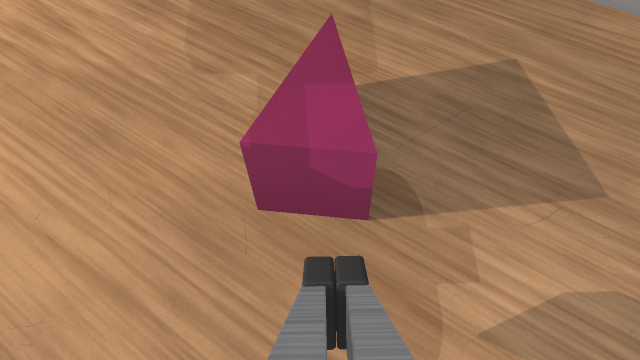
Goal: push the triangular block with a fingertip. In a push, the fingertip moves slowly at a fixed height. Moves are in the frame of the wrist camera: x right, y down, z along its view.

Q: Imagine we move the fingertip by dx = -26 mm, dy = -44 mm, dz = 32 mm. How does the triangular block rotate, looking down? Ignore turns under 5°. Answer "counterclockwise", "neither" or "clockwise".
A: clockwise
